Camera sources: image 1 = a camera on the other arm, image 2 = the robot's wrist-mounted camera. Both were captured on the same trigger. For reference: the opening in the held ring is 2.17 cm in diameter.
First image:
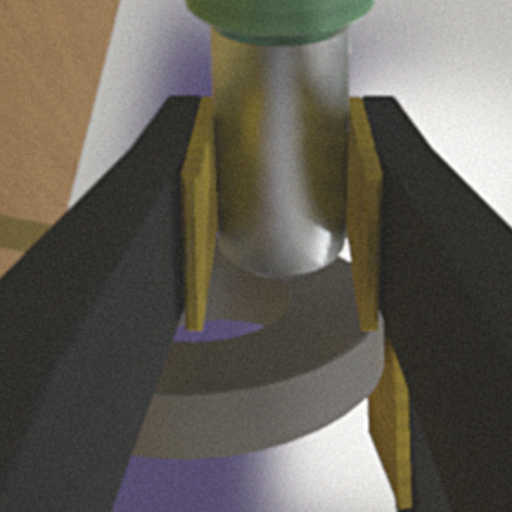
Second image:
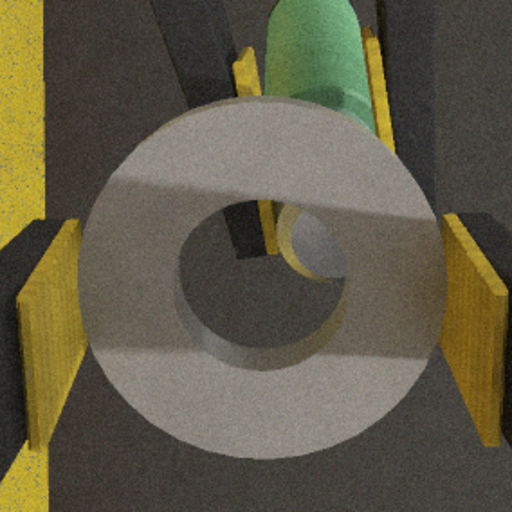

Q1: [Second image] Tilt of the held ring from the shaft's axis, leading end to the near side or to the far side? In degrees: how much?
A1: far side, 13°
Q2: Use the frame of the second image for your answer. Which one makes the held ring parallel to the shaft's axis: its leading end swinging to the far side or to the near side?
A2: near side
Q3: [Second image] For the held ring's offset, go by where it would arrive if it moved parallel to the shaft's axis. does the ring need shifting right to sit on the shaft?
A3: yes
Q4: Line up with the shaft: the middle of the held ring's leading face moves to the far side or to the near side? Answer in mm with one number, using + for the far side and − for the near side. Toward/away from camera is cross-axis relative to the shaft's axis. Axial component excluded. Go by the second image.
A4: -0.4
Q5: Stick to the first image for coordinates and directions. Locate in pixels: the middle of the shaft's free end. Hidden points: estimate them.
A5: (282, 250)
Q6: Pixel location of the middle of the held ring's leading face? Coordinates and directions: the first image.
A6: (206, 301)
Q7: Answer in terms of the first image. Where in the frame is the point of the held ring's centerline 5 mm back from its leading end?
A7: (209, 337)
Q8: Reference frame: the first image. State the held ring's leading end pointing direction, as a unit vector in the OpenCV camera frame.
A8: [-0.04, -0.98, -0.21]
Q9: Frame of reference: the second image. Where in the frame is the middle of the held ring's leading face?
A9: (262, 269)
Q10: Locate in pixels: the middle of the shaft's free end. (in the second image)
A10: (335, 238)
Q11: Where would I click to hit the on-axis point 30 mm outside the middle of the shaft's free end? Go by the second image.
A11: (349, 364)
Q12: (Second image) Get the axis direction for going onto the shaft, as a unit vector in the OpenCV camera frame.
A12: [0.03, -0.41, 0.91]
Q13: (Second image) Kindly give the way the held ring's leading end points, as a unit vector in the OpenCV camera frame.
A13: [0.03, -0.19, 0.98]
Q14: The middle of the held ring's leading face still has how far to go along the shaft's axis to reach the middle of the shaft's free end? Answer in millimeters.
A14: 7.2 mm
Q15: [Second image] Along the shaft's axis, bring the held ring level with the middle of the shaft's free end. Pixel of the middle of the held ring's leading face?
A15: (263, 243)
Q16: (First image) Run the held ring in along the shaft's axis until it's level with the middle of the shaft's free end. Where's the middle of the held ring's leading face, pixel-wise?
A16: (204, 255)
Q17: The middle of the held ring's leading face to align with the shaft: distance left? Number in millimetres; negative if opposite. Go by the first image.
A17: -9.8
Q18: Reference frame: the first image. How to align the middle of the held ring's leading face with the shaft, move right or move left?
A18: right
